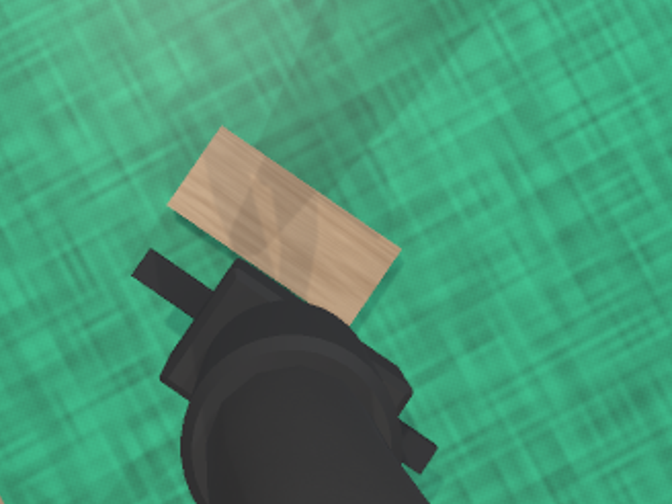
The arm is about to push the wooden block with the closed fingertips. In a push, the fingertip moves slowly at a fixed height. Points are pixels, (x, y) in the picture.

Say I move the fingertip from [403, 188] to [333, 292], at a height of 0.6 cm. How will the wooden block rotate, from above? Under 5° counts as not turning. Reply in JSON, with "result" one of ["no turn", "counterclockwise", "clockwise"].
{"result": "clockwise"}
